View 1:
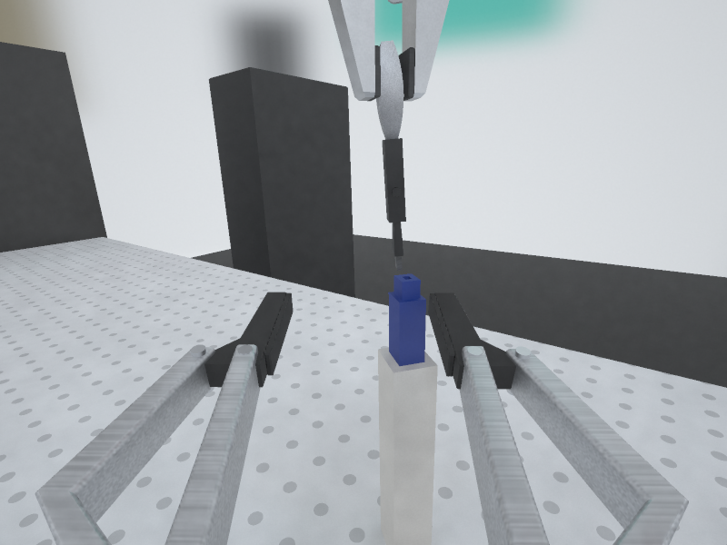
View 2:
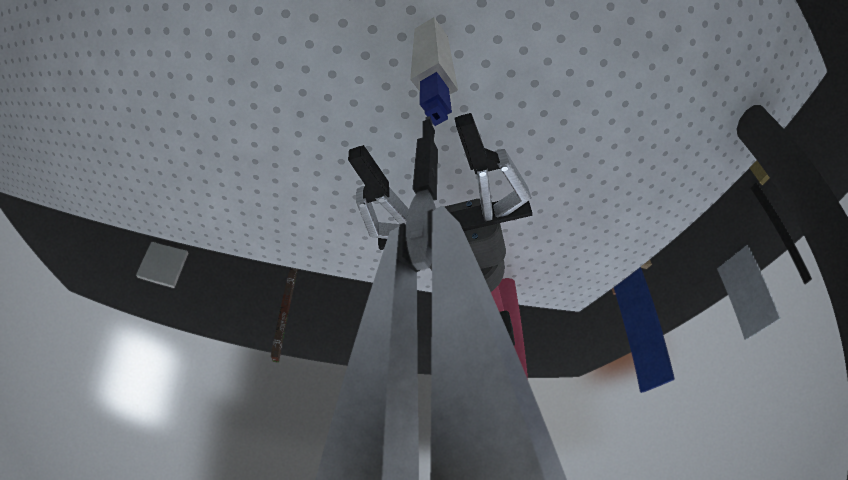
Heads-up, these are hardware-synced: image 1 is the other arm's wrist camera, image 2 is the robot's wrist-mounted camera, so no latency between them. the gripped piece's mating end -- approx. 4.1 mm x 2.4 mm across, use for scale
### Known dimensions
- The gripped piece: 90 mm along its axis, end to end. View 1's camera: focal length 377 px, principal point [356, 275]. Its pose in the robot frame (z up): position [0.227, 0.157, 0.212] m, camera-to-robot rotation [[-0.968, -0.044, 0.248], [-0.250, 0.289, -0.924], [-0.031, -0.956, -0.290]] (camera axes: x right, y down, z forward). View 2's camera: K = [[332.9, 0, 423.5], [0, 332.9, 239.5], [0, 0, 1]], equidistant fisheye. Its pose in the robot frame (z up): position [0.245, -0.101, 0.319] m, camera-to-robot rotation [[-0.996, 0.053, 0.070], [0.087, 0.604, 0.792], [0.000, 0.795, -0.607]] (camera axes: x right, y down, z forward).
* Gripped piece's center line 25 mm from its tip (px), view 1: [395, 214]
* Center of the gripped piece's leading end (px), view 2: [429, 118]
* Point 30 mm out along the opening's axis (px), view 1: [407, 210]
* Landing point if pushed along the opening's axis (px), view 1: [398, 276]

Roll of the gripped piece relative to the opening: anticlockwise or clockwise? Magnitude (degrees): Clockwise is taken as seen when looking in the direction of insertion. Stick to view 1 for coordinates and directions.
Can't tell exactly from this view: somewhere between 27° clockwise and 10° anticlockwise. I'd look again from closer, or from another side.
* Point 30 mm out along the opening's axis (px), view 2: [438, 148]
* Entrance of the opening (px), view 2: [436, 116]

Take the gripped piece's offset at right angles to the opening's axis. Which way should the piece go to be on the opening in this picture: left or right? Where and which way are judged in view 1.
right

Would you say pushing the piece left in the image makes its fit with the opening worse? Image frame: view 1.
Yes
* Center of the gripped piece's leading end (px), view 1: [398, 269]

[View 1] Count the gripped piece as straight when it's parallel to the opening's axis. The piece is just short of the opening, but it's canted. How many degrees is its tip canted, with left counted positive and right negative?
-3°
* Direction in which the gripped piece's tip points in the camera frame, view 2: [0.04, -0.82, 0.57]

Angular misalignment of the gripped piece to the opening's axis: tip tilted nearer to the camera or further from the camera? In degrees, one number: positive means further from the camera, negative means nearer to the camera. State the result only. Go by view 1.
2

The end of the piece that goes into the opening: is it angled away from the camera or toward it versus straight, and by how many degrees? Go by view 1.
Away from the camera, 2°
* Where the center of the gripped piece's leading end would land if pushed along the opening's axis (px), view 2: [429, 115]
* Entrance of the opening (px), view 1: [407, 277]
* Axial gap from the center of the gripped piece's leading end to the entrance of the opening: 3.2 mm
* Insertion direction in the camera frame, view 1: [0.03, 0.96, 0.29]
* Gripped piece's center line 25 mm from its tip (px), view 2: [427, 147]

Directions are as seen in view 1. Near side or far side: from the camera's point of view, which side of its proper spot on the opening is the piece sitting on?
Far side

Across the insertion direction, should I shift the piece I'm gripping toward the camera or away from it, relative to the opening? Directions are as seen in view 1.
I should shift it toward the camera.
